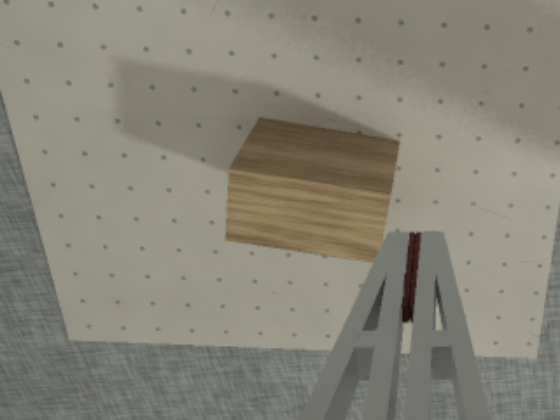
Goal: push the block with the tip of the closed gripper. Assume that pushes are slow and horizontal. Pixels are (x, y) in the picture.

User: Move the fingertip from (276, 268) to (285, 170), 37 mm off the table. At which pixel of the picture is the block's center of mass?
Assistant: (317, 188)

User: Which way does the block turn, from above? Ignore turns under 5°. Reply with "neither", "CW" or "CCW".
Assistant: CW
